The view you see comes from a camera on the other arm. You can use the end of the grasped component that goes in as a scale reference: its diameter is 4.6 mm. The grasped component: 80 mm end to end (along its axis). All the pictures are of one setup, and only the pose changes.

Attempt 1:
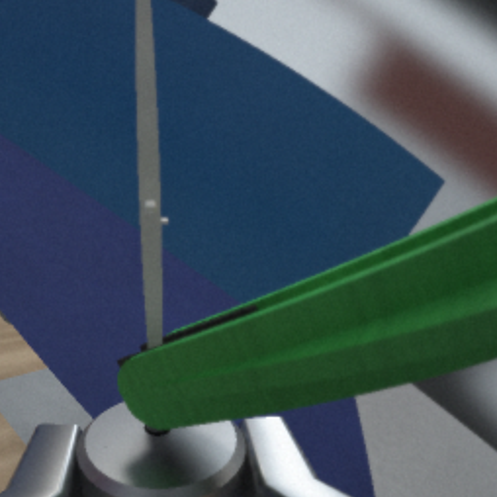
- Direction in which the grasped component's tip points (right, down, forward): [0.03, 0.95, 0.31]

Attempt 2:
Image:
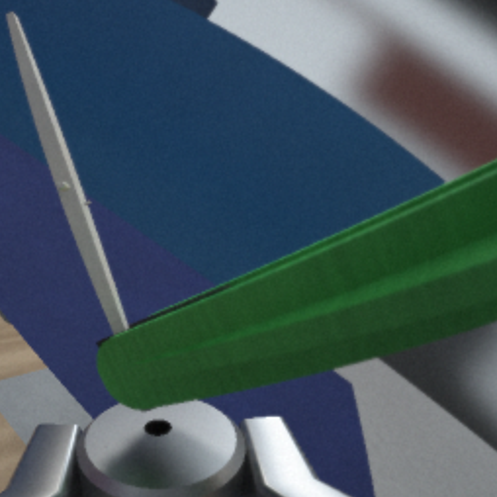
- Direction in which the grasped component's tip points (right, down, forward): [0.34, 0.94, 0.05]

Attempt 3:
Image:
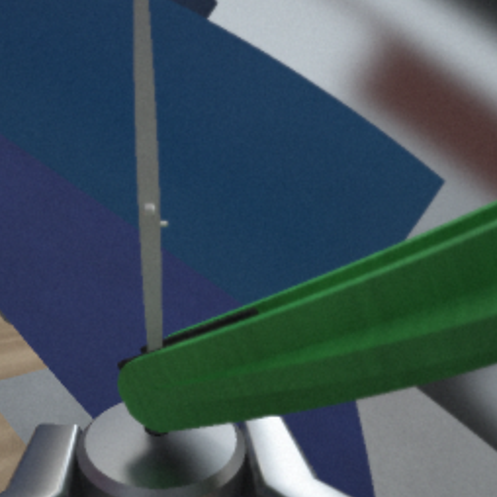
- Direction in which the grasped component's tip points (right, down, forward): [0.04, 0.95, 0.32]

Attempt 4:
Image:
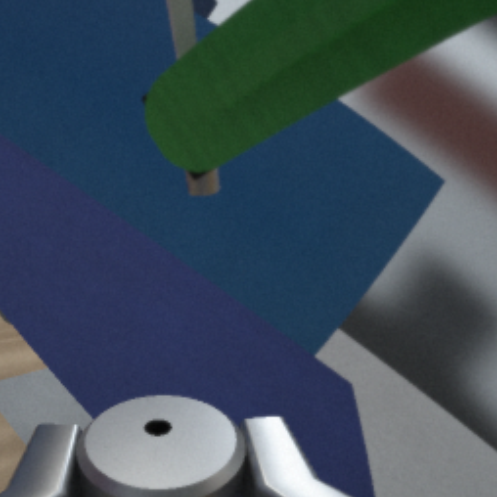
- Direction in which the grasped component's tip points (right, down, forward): [0.15, 0.88, 0.46]

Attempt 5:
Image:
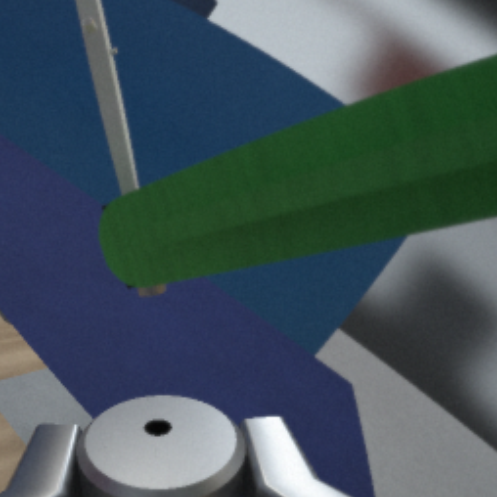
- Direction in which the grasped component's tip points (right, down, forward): [0.21, 0.96, 0.18]

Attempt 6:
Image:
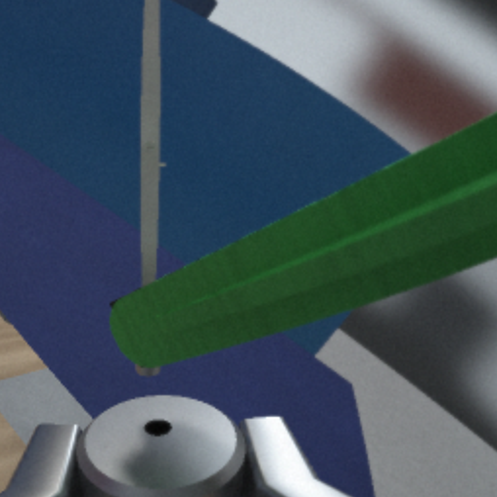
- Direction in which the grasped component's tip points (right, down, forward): [-0.01, 0.97, 0.25]
